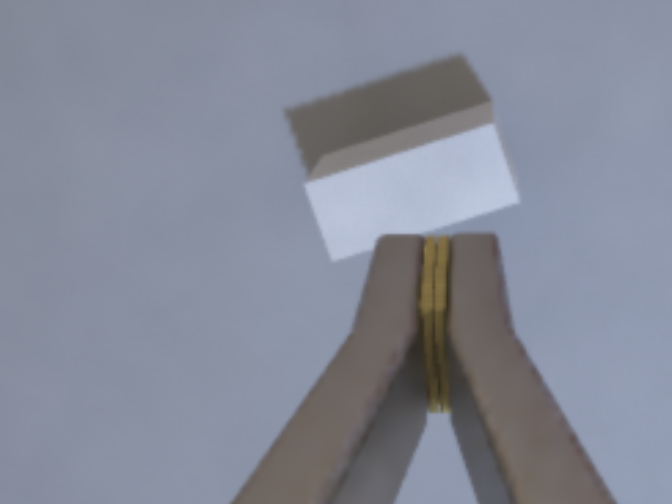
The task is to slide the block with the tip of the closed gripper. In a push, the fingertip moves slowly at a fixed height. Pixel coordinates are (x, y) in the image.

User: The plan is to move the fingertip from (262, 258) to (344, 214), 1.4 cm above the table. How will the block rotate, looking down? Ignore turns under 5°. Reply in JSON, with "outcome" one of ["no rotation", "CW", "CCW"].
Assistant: {"outcome": "no rotation"}

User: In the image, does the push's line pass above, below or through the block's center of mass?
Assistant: Through it

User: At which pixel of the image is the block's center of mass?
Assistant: (416, 177)

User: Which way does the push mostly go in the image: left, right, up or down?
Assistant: right
